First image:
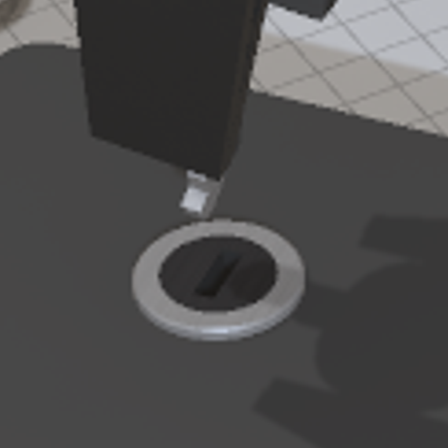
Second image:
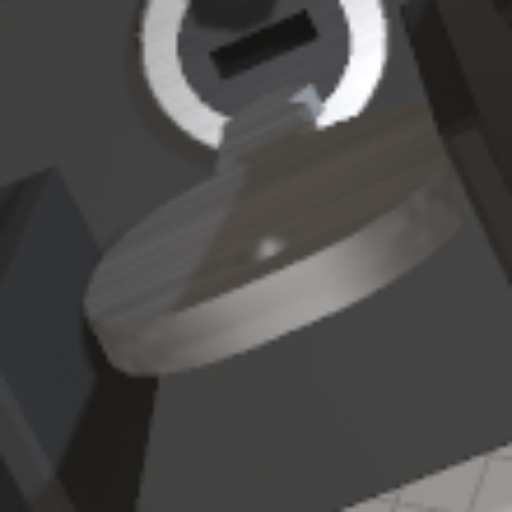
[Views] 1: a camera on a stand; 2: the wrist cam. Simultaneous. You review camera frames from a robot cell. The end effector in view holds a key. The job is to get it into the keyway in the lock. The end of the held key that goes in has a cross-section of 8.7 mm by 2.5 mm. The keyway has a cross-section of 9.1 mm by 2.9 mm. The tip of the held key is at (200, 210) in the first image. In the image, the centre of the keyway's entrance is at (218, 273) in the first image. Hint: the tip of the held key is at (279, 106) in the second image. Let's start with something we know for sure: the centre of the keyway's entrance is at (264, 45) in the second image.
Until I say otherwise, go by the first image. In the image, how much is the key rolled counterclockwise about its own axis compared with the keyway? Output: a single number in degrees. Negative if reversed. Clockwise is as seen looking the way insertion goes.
+1.0

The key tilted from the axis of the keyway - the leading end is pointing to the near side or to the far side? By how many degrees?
Far side, 4.0°

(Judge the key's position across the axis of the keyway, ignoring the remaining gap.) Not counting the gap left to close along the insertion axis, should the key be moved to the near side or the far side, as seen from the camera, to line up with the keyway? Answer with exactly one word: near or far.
near

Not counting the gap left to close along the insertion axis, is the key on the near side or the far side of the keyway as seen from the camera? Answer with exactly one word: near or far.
far
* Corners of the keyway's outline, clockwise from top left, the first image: (222, 248), (244, 254), (213, 298), (192, 293)
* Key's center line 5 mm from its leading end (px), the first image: (203, 179)
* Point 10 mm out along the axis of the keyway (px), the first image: (214, 208)
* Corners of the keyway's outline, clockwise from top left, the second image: (208, 52), (306, 8), (320, 37), (222, 80)
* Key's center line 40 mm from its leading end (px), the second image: (277, 285)
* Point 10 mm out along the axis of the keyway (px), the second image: (269, 89)
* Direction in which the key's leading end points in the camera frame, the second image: [0.05, -0.23, 0.97]
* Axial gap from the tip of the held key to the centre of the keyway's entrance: 9.1 mm
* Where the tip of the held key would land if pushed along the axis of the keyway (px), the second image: (273, 64)
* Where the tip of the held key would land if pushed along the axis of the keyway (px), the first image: (203, 270)
